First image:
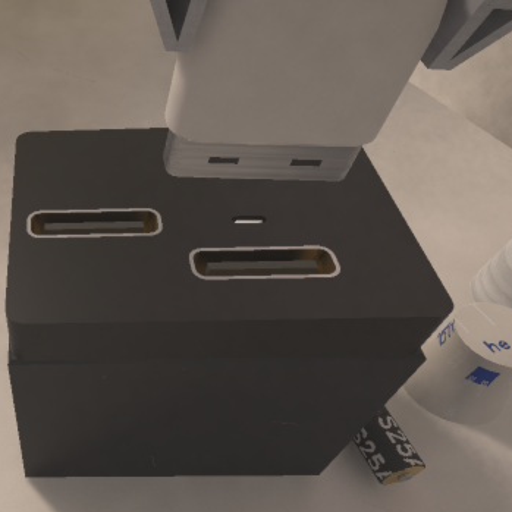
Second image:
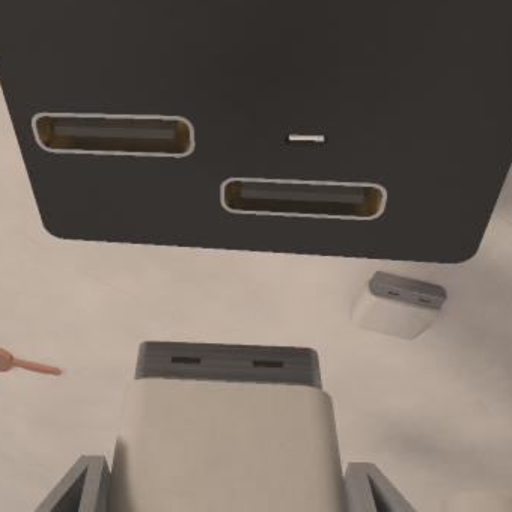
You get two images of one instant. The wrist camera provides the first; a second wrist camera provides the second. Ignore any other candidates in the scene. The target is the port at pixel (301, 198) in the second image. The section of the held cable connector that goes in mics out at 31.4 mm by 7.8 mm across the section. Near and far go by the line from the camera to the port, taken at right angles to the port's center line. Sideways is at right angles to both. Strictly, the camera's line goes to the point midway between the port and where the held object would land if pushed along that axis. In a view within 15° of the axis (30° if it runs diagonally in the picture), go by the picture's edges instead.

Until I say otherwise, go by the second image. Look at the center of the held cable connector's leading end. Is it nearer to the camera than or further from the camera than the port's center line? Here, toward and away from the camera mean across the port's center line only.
further

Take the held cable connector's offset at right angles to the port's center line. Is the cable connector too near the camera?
No

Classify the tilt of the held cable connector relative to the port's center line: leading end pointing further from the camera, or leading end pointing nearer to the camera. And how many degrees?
0°

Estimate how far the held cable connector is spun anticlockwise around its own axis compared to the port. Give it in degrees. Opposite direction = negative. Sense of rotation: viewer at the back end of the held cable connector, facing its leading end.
0

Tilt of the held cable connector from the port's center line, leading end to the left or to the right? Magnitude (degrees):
left, 3°

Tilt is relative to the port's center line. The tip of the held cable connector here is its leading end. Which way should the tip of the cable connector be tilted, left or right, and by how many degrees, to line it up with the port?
Right, 3 degrees

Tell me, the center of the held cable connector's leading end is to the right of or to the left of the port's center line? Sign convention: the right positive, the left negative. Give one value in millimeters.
-13.5
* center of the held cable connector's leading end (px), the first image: [252, 166]
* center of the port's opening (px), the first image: [263, 262]
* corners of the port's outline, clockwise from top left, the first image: [191, 251], [327, 248], [339, 274], [197, 277]
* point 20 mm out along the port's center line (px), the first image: [292, 191]
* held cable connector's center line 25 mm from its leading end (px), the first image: [312, 11]
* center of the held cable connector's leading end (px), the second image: [227, 355]
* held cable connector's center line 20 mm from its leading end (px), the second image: [225, 475]
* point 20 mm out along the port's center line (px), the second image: [304, 273]
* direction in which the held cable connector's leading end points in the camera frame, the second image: [0.09, -0.61, 0.79]
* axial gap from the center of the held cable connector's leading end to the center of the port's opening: 32.5 mm
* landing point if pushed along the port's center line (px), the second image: [237, 224]
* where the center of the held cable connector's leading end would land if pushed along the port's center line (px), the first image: [212, 291]

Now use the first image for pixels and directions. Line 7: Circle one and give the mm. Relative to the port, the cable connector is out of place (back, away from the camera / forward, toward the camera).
Forward, toward the camera, 13.6 mm

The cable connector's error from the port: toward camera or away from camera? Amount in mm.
Toward camera, 13.6 mm.
